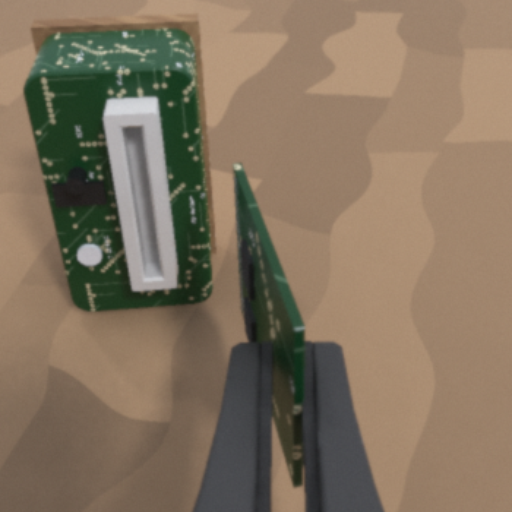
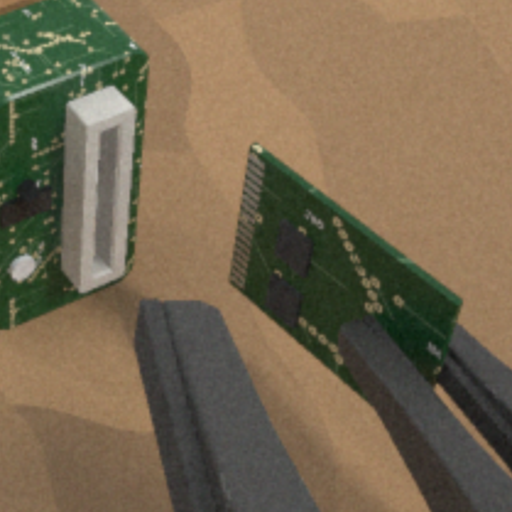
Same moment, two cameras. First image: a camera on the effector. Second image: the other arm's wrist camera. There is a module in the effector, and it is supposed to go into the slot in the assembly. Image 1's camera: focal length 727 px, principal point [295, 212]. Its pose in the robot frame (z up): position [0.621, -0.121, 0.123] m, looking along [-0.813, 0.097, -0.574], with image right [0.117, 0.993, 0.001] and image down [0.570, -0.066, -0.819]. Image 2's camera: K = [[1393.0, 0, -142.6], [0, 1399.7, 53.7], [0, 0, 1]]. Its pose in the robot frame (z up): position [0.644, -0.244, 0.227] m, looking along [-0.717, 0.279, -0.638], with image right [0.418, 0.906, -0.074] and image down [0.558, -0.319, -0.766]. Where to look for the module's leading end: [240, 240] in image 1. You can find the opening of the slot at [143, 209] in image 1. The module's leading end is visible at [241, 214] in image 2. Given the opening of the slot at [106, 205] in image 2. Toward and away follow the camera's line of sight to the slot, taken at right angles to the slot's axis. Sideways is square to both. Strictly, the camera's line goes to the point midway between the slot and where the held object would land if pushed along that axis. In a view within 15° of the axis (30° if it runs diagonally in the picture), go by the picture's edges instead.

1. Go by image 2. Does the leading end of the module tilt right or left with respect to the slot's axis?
left

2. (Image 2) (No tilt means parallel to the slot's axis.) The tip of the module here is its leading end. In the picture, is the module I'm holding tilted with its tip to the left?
Yes

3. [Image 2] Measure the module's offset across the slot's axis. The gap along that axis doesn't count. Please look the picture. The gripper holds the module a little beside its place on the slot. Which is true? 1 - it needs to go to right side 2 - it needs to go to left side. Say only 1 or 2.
2
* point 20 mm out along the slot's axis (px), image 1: [137, 269]
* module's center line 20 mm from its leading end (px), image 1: [263, 308]
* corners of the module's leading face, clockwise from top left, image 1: [232, 163], [241, 162], [248, 307], [240, 309]
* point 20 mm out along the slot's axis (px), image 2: [168, 277]
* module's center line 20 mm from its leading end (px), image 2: [324, 282]
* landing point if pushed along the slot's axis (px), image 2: [195, 166]
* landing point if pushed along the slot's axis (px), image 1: [237, 200]
